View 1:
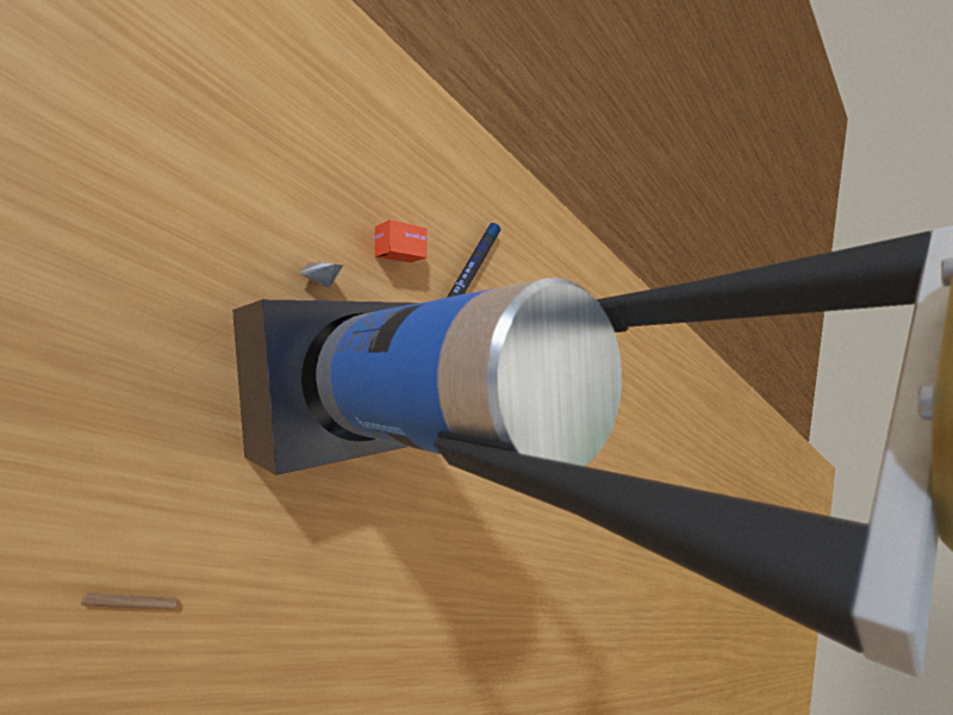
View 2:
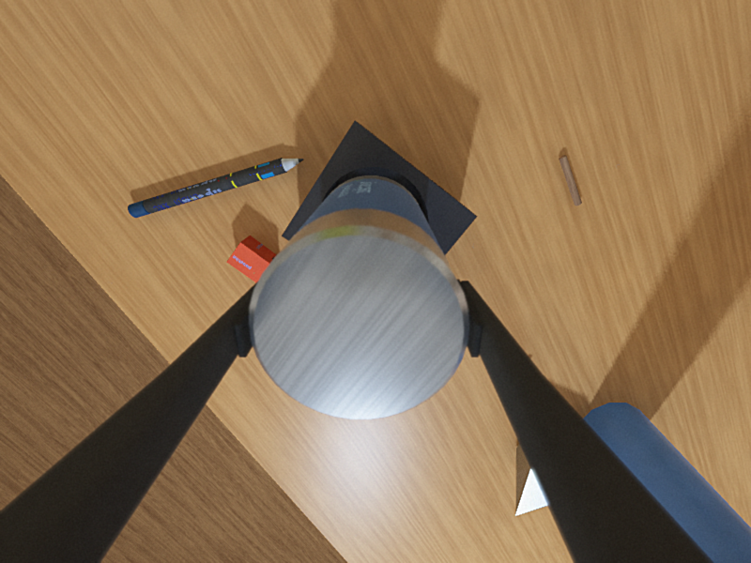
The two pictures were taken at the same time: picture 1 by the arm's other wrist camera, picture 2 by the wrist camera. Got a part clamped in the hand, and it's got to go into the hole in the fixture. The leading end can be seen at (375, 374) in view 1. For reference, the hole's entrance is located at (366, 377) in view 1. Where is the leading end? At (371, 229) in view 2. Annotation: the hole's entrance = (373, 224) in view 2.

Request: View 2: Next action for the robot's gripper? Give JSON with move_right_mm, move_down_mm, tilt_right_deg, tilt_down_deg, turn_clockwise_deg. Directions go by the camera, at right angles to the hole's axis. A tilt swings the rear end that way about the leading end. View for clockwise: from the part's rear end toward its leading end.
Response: {"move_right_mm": 1.2, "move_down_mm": -1.0, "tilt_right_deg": 0, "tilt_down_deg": -1, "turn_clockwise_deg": 0}
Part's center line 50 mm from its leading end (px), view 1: (430, 375)
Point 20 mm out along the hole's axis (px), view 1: (385, 378)
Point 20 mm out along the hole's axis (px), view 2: (372, 232)
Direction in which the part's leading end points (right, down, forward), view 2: [0.00, -0.39, 0.92]
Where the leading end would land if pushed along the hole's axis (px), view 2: (371, 226)
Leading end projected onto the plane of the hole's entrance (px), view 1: (366, 374)
